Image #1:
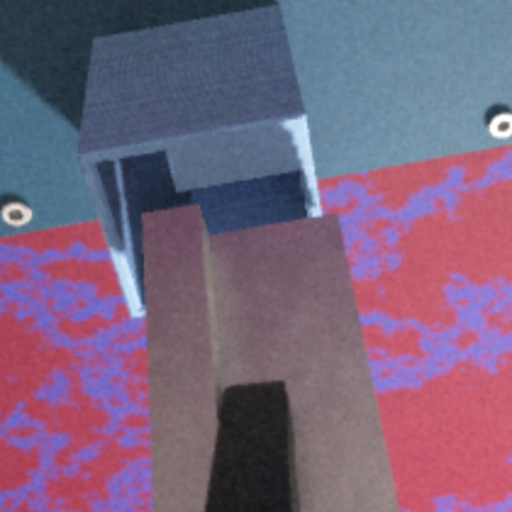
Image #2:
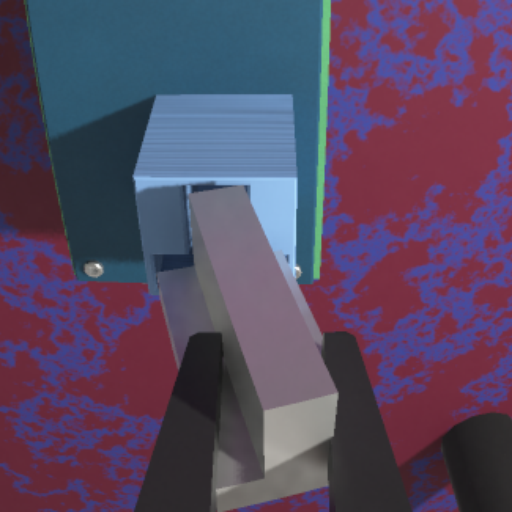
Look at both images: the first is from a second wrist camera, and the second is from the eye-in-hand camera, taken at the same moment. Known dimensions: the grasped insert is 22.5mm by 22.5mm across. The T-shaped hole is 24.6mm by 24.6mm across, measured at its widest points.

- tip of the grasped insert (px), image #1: (251, 248)
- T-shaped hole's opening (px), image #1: (212, 223)
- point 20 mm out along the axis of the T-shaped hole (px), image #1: (220, 338)
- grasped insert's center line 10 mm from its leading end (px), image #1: (260, 320)
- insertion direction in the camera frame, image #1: [-0.09, -0.53, 0.84]
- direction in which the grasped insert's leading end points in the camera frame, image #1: [-0.12, -0.74, 0.66]
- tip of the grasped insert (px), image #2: (218, 241)
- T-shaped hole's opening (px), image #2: (217, 242)
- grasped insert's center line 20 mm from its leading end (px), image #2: (249, 323)
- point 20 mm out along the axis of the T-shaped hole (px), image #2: (210, 321)
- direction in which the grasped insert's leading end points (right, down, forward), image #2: [-0.28, -0.45, 0.85]
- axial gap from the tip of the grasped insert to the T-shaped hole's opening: 5.3 mm
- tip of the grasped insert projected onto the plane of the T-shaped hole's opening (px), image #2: (220, 222)
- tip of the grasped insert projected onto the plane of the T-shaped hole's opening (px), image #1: (247, 221)
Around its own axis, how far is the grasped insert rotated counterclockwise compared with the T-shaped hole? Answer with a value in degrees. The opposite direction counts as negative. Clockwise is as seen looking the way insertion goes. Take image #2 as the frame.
0
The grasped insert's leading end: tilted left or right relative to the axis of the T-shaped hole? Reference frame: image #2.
left
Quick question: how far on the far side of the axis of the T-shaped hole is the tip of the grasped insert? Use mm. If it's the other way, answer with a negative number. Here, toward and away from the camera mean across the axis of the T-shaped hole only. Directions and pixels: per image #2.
-4.6
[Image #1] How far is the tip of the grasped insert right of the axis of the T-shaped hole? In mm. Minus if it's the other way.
4.6
